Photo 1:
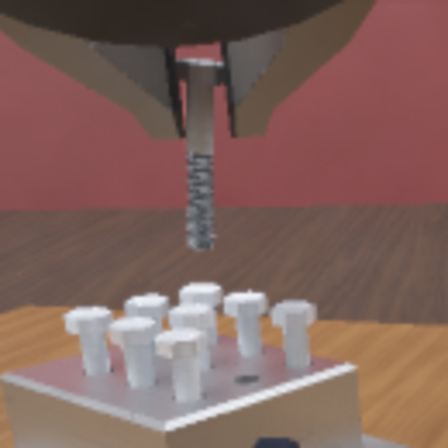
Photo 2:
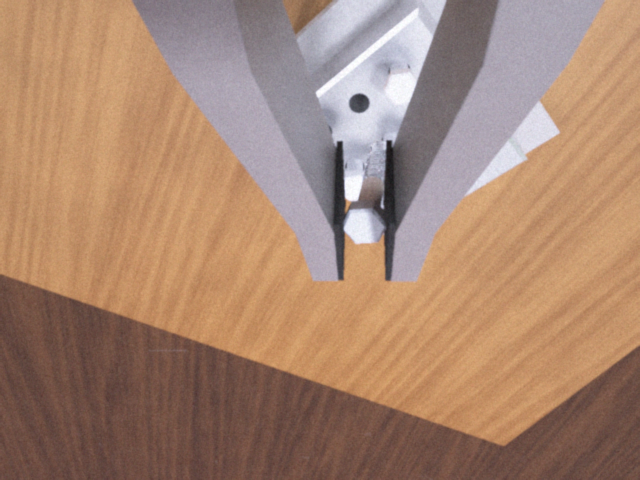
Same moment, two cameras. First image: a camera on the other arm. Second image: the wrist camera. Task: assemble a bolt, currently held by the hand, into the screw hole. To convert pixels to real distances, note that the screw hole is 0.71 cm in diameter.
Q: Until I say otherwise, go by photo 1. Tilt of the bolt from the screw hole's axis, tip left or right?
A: left

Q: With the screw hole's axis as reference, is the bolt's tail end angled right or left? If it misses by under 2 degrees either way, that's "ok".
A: right

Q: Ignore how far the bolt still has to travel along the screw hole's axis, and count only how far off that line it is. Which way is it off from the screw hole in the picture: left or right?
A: Left

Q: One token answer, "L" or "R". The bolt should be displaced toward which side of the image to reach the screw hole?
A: R
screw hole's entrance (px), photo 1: (246, 379)
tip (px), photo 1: (201, 247)
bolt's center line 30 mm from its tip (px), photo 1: (199, 105)
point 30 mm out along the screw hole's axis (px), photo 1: (230, 252)
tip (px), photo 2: (380, 149)
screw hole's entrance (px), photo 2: (359, 103)
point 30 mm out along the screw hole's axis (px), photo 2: (358, 146)
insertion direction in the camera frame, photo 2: [0.07, -0.62, 0.78]
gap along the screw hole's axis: 31.3 mm
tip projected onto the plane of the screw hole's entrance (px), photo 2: (378, 104)
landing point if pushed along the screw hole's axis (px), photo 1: (219, 381)

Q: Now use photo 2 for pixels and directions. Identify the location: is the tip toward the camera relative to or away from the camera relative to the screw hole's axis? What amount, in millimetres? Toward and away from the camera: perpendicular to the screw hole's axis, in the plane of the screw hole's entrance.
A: away, 0.6 mm
